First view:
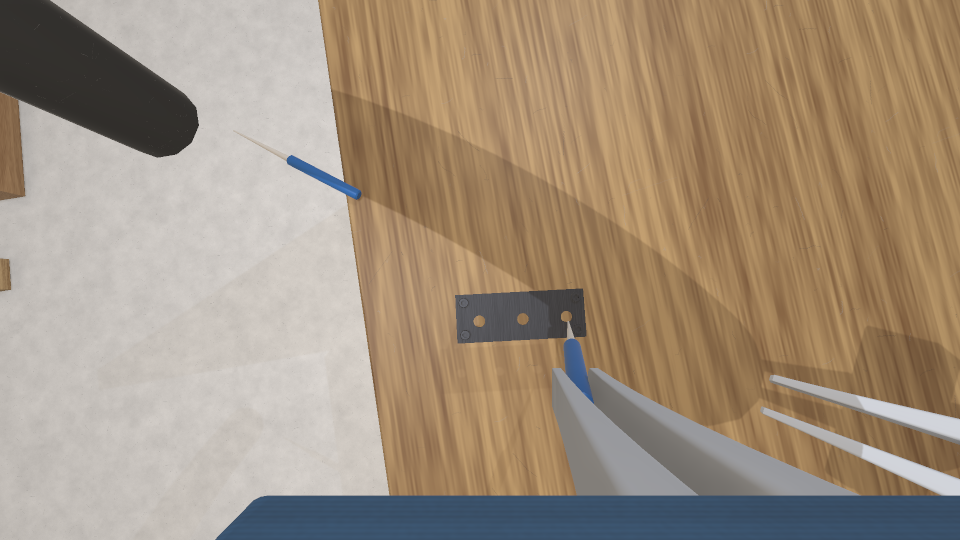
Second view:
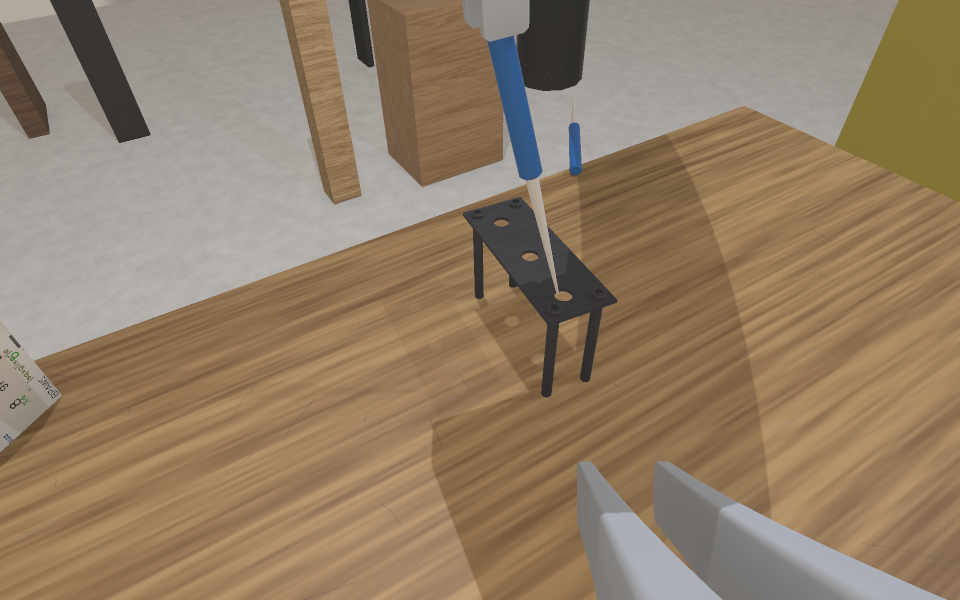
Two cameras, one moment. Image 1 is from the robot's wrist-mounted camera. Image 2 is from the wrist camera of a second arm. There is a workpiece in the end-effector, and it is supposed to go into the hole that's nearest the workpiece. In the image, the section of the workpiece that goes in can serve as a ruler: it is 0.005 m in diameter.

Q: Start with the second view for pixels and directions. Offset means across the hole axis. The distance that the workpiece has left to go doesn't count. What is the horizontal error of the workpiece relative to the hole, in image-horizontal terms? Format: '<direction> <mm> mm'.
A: left 2.4 mm
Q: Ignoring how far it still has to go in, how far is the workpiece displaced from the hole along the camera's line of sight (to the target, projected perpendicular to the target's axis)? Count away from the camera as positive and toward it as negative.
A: -1.9 mm
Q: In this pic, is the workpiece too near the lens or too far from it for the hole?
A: Too near
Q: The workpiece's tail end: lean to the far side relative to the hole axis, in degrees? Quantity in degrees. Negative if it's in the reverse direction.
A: +5
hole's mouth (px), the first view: (566, 316)
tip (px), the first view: (568, 321)
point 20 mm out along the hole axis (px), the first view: (574, 318)
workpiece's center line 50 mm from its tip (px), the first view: (571, 343)
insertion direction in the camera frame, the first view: [0.00, 0.08, 1.00]
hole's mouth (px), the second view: (563, 294)
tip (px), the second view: (557, 293)
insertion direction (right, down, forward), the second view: [0.03, 0.73, 0.69]
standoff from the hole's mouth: 2.1 mm
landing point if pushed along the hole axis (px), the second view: (557, 297)
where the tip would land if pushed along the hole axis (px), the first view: (567, 321)
